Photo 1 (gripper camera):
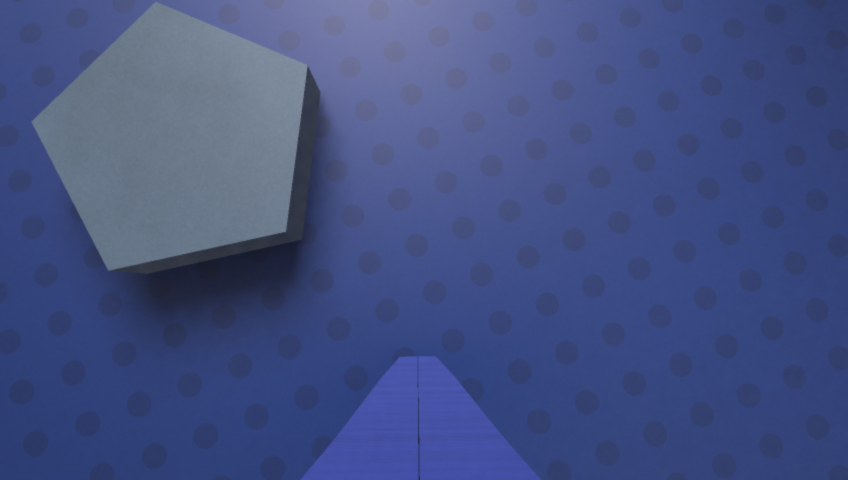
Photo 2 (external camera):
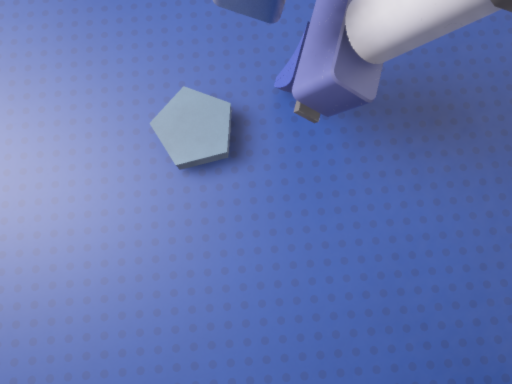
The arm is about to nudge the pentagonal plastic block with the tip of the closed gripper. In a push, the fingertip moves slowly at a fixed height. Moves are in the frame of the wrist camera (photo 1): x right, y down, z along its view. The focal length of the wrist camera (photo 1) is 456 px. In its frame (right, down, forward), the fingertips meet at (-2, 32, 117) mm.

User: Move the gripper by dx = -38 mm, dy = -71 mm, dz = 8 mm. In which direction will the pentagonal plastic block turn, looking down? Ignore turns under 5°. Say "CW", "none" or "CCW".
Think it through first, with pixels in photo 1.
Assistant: The push goes from (417, 364) to (279, 99).
In photo 1, it goes mostly up.
The center of mass is at (193, 145).
The push's line passes right of the center of mass.
Pushing up, right of the center of mass, turns it counterclockwise.
Answer: CCW
